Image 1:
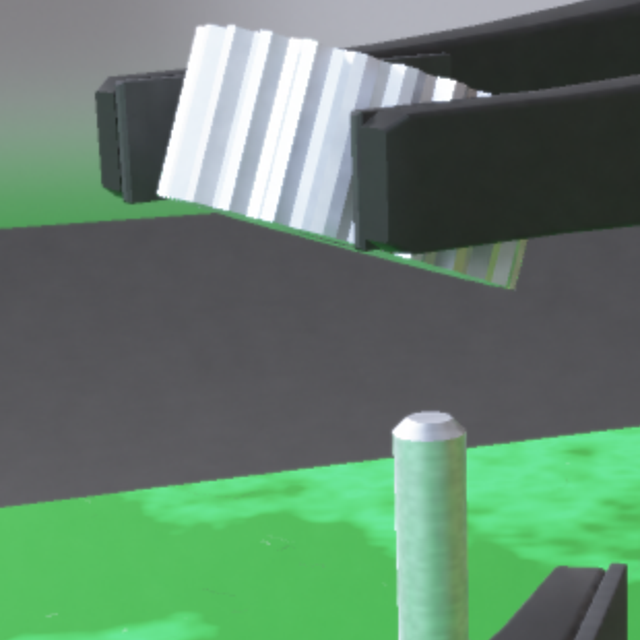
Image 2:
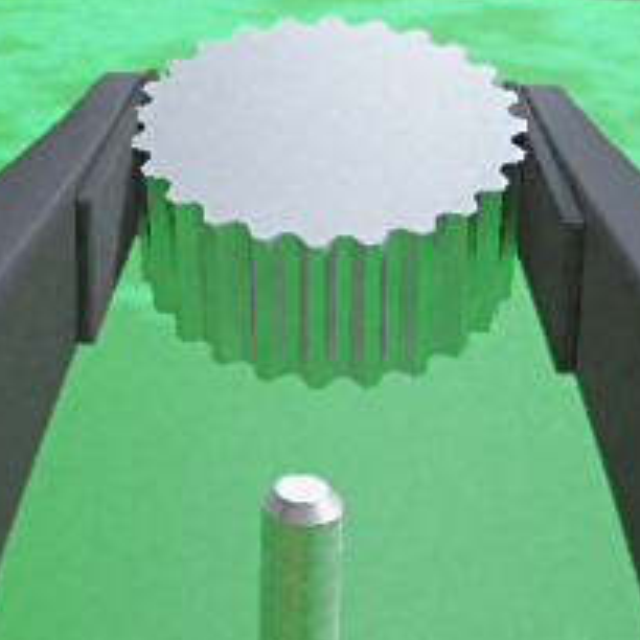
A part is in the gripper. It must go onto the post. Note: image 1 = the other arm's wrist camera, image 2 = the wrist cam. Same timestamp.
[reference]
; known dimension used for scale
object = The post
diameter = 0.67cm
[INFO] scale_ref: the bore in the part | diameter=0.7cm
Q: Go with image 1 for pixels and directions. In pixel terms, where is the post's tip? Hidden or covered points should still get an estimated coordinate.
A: (429, 417)
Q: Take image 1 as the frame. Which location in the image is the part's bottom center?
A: (337, 243)
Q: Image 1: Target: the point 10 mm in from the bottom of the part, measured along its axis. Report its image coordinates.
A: (366, 128)
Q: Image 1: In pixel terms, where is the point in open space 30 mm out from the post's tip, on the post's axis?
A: (422, 81)
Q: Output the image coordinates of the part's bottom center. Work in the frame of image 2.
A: (324, 255)
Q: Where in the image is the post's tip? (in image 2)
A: (302, 488)
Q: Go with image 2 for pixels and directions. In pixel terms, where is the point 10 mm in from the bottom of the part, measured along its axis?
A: (324, 160)
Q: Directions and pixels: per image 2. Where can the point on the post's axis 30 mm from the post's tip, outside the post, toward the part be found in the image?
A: (312, 136)
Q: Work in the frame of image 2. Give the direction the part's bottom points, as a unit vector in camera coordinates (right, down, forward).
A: [0.08, 0.85, 0.52]
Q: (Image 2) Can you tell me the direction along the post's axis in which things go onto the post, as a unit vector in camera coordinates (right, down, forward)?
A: [0.00, 0.98, 0.21]
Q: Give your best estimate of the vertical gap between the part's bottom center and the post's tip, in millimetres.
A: 17.0 mm
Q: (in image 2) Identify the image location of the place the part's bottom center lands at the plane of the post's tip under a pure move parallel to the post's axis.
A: (319, 438)
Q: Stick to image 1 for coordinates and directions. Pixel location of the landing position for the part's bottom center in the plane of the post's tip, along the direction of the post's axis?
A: (344, 433)
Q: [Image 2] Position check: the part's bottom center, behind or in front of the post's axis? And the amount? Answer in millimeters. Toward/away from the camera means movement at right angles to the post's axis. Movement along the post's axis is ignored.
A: Behind, 8.9 mm
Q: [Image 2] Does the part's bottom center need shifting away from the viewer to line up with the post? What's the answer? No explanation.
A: No
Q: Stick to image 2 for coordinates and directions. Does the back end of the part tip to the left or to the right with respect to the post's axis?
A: Left
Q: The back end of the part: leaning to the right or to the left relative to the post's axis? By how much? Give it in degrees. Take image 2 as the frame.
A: Left, 2 degrees
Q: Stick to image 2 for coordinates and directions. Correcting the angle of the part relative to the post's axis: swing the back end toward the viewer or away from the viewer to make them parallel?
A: Away
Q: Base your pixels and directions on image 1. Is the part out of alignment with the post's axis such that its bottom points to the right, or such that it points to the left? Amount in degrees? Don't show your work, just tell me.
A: Left, 16 degrees
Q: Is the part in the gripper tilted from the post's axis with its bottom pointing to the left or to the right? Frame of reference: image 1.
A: Left
